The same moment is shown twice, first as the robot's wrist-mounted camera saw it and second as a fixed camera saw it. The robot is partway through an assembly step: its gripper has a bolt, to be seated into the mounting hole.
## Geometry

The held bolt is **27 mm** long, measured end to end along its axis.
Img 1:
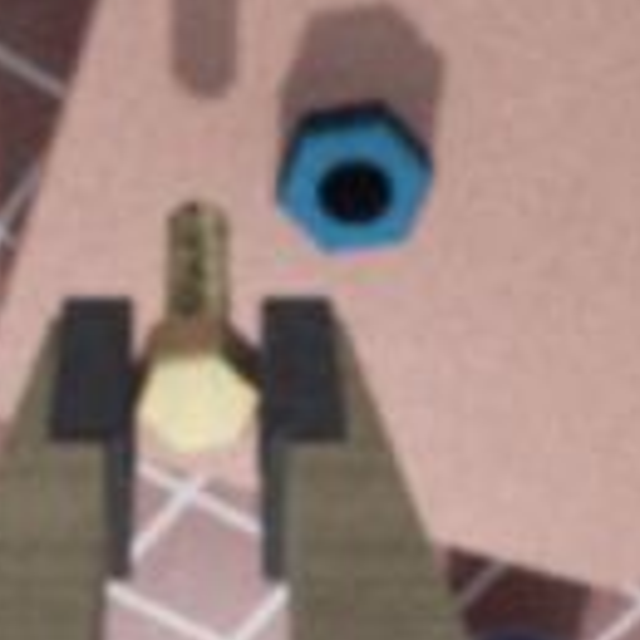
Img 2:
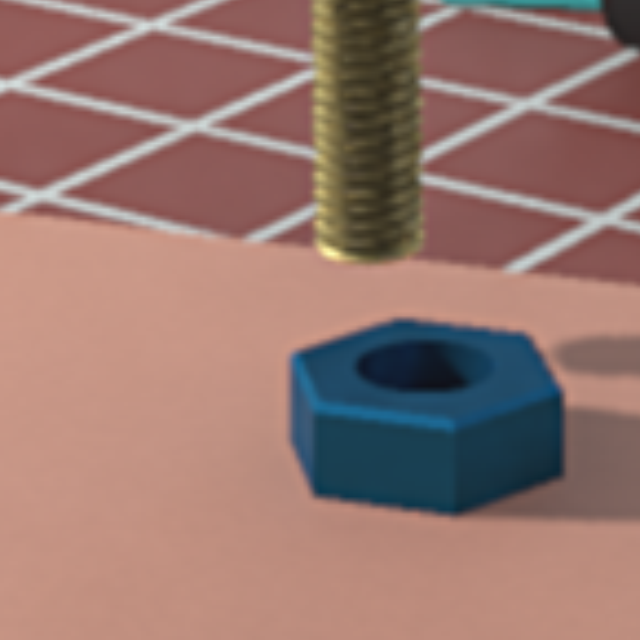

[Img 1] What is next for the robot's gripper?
Swing the bolt's rear end 2 degrees left, pivoting on its tip. Move the bolt 14.2 mm right and 2.9 mm closer to the camera. Then slide it straight in.
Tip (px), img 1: (197, 226)
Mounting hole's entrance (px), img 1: (355, 193)
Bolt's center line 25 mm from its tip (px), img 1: (197, 392)
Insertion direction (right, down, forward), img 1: [0.04, -0.56, 0.83]
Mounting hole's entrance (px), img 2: (424, 366)
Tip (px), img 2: (369, 245)
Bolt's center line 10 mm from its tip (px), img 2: (367, 72)
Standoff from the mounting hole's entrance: 1.1 mm
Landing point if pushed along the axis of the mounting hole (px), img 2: (370, 265)
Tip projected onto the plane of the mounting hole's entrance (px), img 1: (197, 219)
